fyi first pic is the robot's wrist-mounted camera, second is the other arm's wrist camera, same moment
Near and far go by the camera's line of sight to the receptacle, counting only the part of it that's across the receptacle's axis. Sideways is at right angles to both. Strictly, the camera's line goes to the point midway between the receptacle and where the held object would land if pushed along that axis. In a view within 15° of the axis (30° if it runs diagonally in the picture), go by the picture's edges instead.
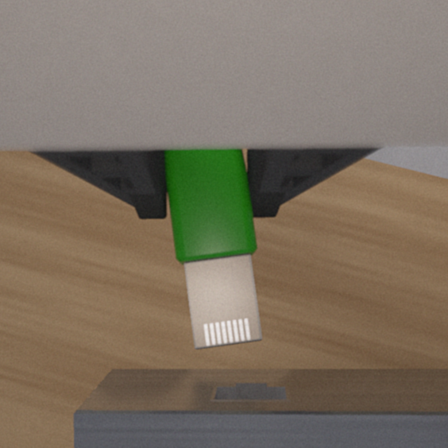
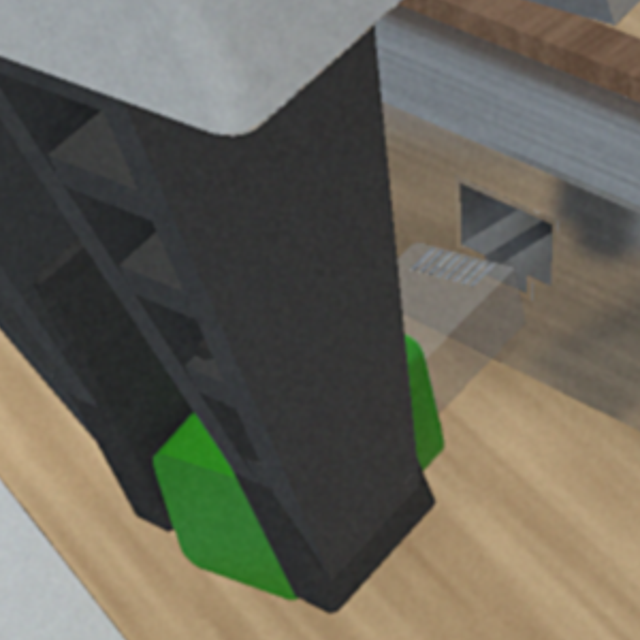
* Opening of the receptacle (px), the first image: (250, 393)
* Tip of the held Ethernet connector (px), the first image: (228, 343)
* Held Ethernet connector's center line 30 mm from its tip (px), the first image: (206, 176)
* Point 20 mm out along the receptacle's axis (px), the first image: (248, 279)
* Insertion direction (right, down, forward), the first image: [0.02, 1.00, 0.02]
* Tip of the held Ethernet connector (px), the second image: (472, 280)
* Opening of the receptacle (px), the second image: (505, 234)
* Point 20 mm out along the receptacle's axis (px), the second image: (360, 321)
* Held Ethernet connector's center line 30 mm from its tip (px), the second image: (270, 483)
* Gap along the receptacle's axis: 8.8 mm
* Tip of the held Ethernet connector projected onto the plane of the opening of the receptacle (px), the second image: (534, 242)
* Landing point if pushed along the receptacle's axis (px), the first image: (229, 394)
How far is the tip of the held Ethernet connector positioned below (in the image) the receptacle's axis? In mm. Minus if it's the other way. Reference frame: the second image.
2.2
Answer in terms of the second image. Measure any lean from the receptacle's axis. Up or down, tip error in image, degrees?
Up 11.2°
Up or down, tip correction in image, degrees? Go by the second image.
Down 11.2°
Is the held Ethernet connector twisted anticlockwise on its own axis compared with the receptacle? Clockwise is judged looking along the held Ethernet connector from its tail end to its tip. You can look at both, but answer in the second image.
Yes
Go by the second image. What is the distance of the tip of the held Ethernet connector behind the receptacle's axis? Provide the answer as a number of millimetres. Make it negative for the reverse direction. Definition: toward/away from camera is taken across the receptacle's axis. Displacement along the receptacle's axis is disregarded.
-3.1
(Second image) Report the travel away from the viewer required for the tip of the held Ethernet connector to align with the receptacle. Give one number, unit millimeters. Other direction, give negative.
3.1
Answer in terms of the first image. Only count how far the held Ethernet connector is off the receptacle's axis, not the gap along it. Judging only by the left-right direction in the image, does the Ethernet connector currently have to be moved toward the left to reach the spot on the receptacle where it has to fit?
No
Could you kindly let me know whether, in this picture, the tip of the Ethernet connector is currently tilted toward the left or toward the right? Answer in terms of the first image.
The tip is tilted toward the right.
